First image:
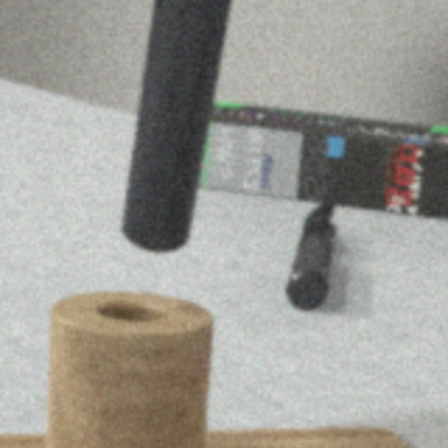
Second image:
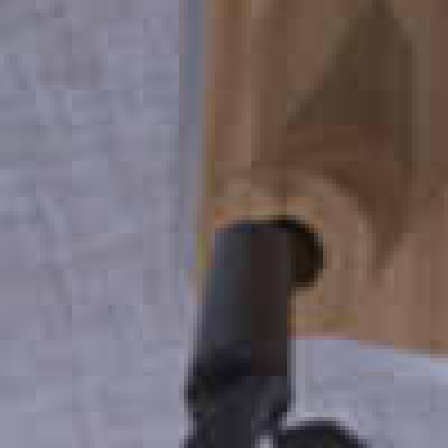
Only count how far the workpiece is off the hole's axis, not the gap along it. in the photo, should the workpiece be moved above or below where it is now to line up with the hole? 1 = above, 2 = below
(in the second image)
2

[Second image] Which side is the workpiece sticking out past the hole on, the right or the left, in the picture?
left

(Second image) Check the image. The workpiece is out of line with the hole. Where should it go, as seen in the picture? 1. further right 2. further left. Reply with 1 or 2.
1

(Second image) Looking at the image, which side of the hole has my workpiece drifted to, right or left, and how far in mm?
Left, 1 mm

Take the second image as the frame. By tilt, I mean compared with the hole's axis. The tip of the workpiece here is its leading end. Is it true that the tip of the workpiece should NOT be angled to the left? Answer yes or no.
yes

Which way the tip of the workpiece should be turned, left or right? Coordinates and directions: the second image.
It should be turned to the right.

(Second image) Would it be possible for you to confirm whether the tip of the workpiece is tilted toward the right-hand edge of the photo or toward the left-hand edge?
It is tilted toward the left-hand edge.
